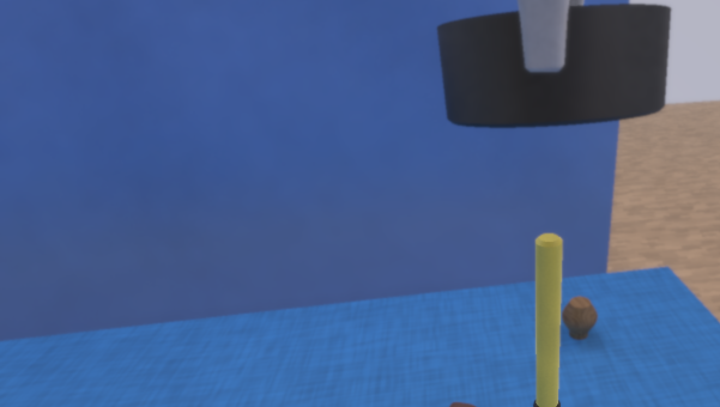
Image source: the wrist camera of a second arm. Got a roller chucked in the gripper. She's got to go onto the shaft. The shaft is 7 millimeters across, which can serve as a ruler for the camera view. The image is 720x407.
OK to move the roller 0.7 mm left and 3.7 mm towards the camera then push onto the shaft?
No. That move goes the wrong way. Tilt the roller's back end 2.4° right and 6.7° towards the camera, pivoting on its lower end. Shift the roller 0.7 mm left and 3.7 mm away from the camera. Then push it straight on.
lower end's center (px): (553, 114)
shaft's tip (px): (548, 237)
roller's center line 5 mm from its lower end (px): (552, 89)
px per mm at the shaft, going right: 4.0
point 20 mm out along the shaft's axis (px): (549, 160)
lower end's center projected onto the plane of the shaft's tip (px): (551, 244)
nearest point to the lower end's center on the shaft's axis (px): (550, 110)
